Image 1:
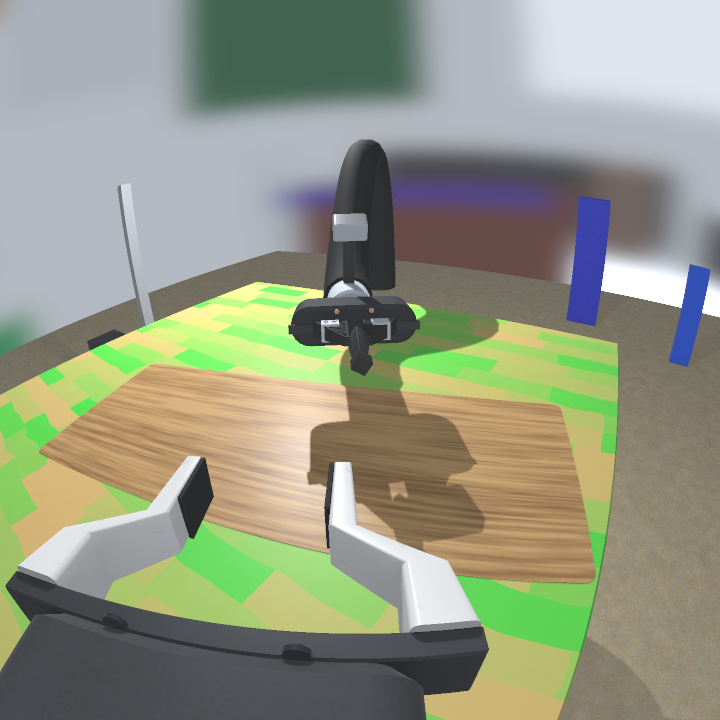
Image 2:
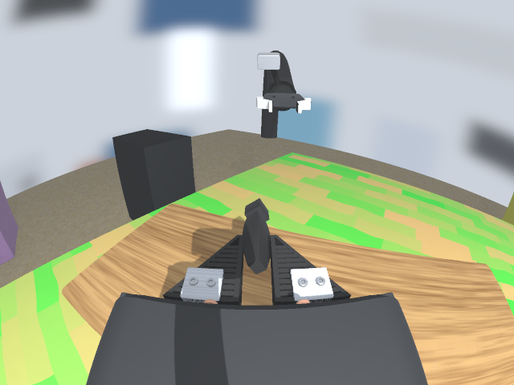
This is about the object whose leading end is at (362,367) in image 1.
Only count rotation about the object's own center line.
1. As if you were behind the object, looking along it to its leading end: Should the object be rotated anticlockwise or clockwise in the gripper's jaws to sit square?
clockwise
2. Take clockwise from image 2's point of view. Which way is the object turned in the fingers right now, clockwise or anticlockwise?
anticlockwise
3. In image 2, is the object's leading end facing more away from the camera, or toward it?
away
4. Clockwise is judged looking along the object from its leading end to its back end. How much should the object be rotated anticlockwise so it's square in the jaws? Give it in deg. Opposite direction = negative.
32
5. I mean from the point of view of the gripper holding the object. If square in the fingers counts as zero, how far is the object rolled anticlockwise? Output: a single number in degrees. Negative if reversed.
32
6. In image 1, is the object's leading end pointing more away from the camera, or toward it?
toward
